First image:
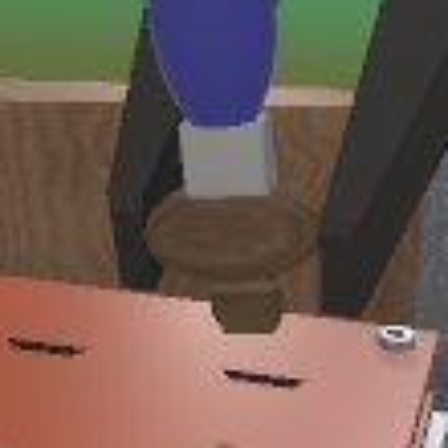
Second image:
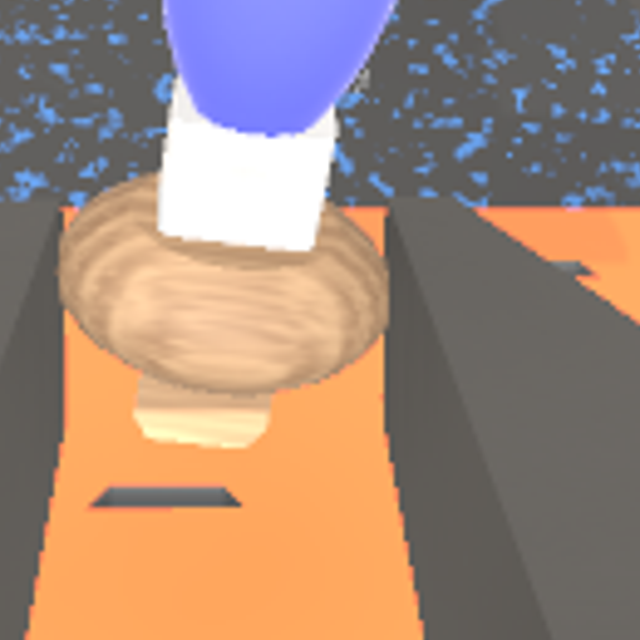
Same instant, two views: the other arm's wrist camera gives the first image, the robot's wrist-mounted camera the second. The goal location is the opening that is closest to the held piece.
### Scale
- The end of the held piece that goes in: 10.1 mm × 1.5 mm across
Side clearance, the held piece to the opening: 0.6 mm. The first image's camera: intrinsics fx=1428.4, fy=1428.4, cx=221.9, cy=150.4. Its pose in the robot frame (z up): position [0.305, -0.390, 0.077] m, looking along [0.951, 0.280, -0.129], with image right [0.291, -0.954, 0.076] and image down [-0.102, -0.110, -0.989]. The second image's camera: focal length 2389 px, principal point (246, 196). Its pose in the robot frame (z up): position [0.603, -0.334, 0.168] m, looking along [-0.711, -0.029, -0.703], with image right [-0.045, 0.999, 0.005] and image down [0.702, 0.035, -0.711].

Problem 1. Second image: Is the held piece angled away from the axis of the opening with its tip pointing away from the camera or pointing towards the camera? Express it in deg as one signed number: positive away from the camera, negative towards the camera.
1
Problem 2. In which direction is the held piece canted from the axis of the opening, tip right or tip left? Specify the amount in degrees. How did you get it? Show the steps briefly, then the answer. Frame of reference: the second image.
Tip at (195, 439)
30 mm back along its center line: (255, 105)
If it were straight, that would be at (192, 100)
The difference has a component of 63.2 px right
At about 14.54 px/mm, that's 63.2 / 14.54 = 4.3 mm
Its back end leans asin(4.3 / 30) = 8° that way, so its tip points left
Answer: 8° left
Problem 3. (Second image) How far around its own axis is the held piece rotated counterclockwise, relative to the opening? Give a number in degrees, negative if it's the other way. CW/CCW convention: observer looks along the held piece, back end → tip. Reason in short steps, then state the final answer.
Across its tip, its midline runs from (149, 433) to (242, 444)
Matched to the opening, that would run from (149, 433) to (242, 444)
So it's rolled about 0°
Answer: 0
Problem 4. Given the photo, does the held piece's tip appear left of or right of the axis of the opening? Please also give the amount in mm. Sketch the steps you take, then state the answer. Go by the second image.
Tip at (195, 439), opening at (166, 496)
Gap along the axis ≈ 6.3 mm
Pushed straight in, it lands at (196, 501)
Its miss has a component of 30.4 px right
Scale that way ≈ 12.94 px/mm
Offset = 30.4 / 12.94 = 2.3 mm
Answer: 2.3 mm right
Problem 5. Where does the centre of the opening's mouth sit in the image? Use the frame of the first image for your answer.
(262, 379)
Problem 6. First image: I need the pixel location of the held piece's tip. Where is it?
(248, 333)
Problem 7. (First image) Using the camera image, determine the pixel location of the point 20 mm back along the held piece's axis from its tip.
(232, 192)
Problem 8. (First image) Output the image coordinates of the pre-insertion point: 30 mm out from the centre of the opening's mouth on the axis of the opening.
(271, 170)
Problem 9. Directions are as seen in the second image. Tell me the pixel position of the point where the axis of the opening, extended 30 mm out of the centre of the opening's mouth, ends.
(159, 171)
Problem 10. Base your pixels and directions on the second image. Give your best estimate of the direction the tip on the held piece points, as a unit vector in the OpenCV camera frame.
[-0.15, 0.82, 0.55]
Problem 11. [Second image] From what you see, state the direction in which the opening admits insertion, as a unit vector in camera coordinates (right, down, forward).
[0.00, 0.83, 0.55]
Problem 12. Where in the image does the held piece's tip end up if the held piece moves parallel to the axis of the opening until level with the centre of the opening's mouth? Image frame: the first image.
(246, 374)
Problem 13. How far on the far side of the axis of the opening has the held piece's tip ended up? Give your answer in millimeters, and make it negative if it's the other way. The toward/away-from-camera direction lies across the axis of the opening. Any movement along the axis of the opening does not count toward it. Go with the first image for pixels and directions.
1.2
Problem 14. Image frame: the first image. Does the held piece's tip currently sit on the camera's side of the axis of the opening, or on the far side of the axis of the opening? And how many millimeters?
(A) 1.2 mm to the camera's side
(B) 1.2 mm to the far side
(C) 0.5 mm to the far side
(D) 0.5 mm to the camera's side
B
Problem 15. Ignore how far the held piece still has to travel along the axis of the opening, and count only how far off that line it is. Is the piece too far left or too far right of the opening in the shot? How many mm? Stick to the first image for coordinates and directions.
Left, 2.2 mm
